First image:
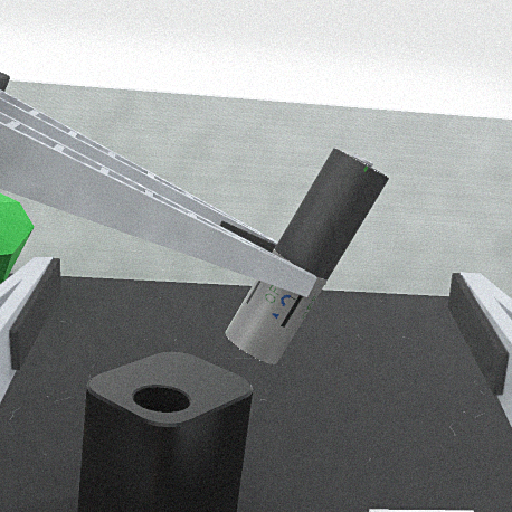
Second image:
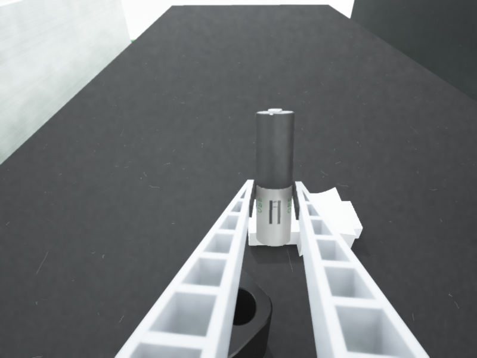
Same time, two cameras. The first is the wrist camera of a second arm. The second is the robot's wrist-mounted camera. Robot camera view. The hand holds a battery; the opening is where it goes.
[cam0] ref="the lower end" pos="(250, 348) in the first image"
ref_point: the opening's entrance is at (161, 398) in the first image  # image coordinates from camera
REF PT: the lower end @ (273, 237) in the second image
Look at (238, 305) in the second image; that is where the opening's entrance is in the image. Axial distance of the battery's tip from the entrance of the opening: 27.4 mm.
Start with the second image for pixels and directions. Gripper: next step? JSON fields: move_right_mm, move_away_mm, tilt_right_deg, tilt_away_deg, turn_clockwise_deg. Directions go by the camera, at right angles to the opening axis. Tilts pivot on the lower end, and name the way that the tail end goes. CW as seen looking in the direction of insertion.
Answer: {"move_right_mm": -16.2, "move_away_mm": -24.8, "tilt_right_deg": 3, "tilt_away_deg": -23, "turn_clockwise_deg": 0}
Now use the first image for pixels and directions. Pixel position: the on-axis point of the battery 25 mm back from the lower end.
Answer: (292, 278)
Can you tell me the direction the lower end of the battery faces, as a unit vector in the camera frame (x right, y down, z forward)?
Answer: [-0.47, 0.86, 0.20]
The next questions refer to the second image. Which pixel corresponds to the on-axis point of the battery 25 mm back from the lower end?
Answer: (273, 193)
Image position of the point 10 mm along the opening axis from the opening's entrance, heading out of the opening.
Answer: (238, 296)
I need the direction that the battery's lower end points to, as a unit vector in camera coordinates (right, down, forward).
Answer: [0.02, 0.96, 0.28]
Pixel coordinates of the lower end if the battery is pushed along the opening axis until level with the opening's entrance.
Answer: (269, 266)
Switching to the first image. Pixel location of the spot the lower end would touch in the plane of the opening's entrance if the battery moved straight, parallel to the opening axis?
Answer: (240, 428)
